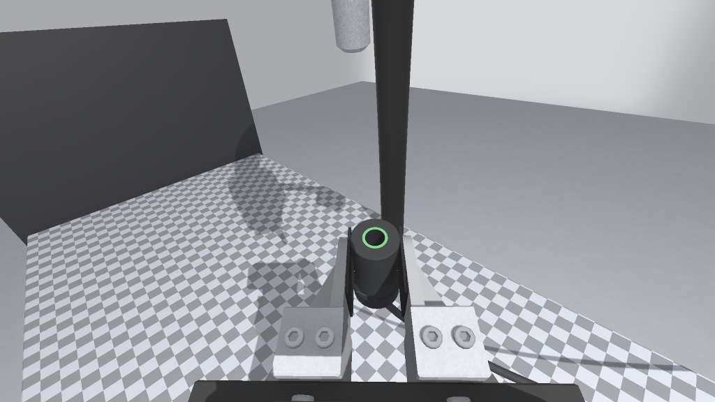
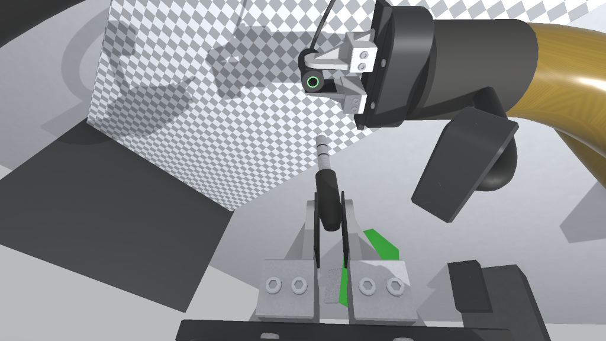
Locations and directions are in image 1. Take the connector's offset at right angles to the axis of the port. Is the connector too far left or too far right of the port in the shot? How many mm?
Left, 3.0 mm

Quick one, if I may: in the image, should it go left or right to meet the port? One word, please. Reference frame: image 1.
right

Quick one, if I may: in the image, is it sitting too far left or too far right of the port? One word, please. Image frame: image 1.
left
